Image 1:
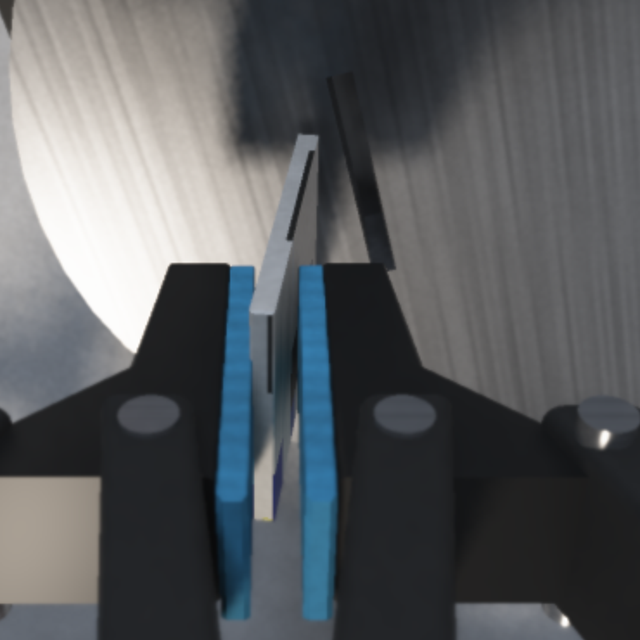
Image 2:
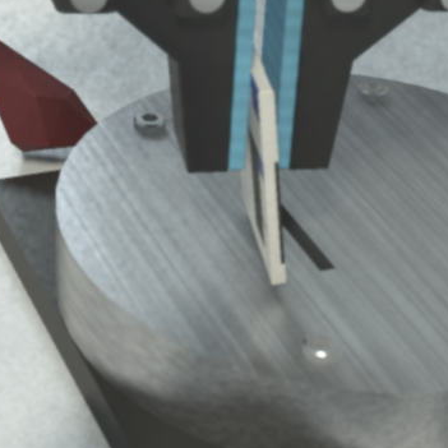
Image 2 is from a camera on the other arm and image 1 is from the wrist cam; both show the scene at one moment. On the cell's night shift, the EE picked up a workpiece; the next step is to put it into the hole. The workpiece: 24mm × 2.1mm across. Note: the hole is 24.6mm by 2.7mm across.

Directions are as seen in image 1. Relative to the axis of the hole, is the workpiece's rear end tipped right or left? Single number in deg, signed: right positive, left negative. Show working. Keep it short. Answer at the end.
Leading end at x=306, y=234
30 mm back along its center line: x=266, y=409
If it were straight, that would be at x=317, y=414
The difference has a component of 51.0 px left
At about 11.28 px/mm, that's 51.0 / 11.28 = 4.5 mm
Its rear end leans asin(4.5 / 30) = 9° that way, so its leading end points right
So: -9
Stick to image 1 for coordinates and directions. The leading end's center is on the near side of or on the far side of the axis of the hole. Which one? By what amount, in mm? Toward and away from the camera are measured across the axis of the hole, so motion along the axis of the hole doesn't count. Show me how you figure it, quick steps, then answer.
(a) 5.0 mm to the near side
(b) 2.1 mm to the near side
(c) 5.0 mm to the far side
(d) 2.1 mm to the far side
Image 1: leading end at x=306, y=234, hole at x=363, y=179
Image 2: leading end at x=263, y=239, hole at x=292, y=227
Let g be the gap along the axis, d the offset away from image 1's camera, and s the offset to the right in image 1
s ≈ -6.7 mm
In image 1 it looks 4.9 mm out along the axis: 0.49 g + 0.87 d + 0.05 s = 4.9
In image 2 it looks -2.4 mm out along the axis: 0.84 g - 0.5 d + 0.21 s = -2.4
Solving: g = 1.8 mm, d = 5.0 mm
So: c
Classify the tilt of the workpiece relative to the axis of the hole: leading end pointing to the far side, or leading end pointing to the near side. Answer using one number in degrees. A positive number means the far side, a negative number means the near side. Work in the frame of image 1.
2
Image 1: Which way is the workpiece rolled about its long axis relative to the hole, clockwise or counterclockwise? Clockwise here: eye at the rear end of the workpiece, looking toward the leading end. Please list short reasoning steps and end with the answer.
Across its leading end, its midline runs from x=297, y=233 to x=316, y=235
Matched to the hole, that would run from x=297, y=235 to x=316, y=233
So it's rolled about 14° clockwise
So: clockwise
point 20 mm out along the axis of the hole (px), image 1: x=378, y=284
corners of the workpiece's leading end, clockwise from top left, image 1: x=298, y=133, x=318, y=134, x=314, y=324, x=296, y=322
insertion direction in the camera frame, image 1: [-0.01, -0.62, 0.79]
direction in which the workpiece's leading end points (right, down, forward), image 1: [0.14, -0.61, 0.78]
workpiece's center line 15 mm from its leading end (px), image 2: x=257, y=155
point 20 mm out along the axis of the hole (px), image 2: x=306, y=115
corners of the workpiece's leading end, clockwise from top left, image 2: x=242, y=199, x=255, y=197, x=286, y=283, x=272, y=285
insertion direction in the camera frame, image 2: [-0.10, 0.81, 0.57]
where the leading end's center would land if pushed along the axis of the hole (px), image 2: x=262, y=249
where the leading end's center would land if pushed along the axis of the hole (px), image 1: x=306, y=225
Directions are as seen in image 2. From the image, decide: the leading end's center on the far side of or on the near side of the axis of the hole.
near side
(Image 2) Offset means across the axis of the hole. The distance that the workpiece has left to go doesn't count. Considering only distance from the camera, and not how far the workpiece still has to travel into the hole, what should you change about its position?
Move it farther from the camera
